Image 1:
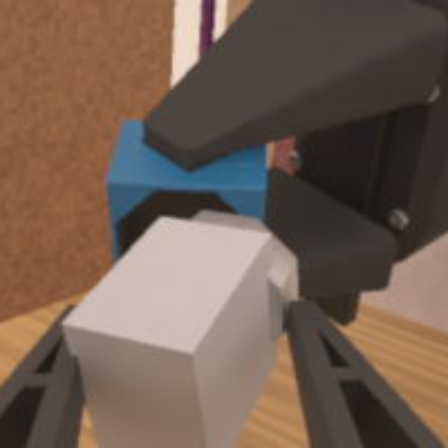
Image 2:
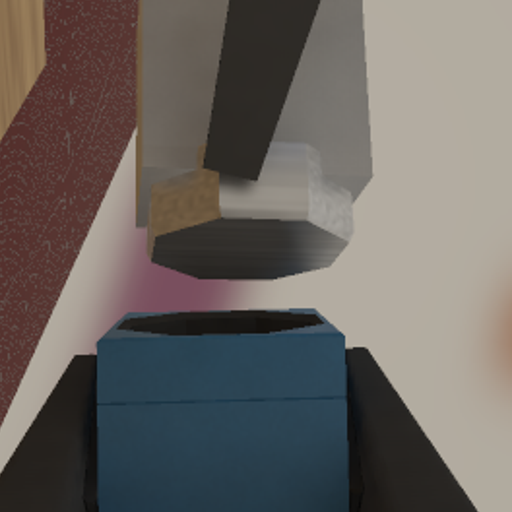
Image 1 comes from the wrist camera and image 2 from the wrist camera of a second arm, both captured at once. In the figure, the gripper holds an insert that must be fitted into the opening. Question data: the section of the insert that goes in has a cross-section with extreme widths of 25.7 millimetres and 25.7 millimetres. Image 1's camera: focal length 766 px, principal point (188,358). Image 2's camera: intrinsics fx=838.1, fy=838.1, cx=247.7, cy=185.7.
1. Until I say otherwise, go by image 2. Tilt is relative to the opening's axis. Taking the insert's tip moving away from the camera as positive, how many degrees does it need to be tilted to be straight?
21°
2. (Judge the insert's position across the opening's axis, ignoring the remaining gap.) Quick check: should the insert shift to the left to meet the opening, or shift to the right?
It should shift to the left.
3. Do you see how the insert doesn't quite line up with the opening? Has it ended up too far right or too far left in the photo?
It's ended up too far right.
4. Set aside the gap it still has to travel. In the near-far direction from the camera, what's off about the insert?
It's too near the camera.
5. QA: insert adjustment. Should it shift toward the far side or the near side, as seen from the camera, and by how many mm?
Far side, 11 mm
